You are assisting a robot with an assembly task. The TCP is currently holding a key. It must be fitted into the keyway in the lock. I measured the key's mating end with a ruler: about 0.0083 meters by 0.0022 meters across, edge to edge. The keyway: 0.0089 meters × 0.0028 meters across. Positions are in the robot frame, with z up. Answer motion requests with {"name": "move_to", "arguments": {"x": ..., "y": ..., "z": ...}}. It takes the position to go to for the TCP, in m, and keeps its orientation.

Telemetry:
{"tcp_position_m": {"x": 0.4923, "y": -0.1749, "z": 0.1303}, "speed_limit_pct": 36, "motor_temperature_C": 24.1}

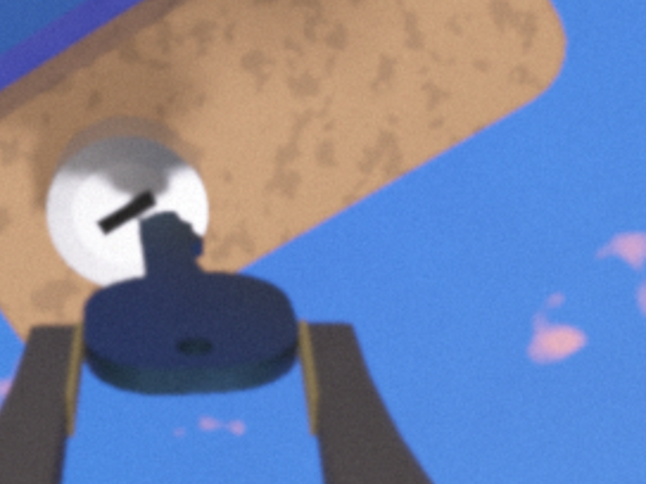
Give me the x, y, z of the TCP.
{"x": 0.4923, "y": -0.1749, "z": 0.1303}
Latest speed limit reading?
36%
